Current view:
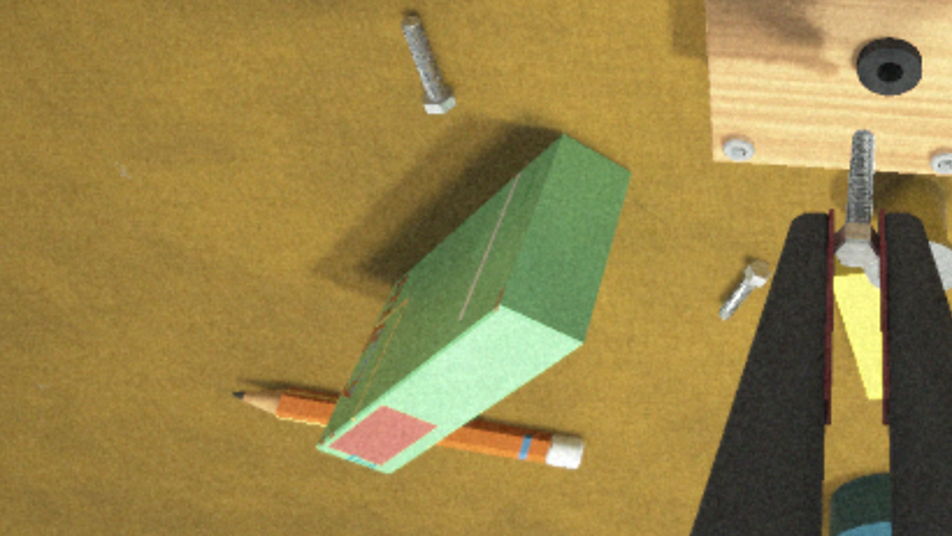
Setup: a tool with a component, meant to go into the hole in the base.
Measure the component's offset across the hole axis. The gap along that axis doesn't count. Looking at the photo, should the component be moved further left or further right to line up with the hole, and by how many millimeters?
Further right, 4.5 mm
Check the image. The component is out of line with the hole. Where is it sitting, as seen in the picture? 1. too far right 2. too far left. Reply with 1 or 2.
2
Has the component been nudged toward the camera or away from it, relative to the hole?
Away from it
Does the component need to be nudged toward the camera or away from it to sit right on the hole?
Toward it
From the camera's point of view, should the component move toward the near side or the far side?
Toward the near side.
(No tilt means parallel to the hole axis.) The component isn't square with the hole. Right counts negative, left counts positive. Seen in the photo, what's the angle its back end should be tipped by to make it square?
-1.7°
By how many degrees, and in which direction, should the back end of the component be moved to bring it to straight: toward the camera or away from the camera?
3.6°, away from the camera
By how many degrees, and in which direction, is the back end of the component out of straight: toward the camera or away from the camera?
3.6°, toward the camera
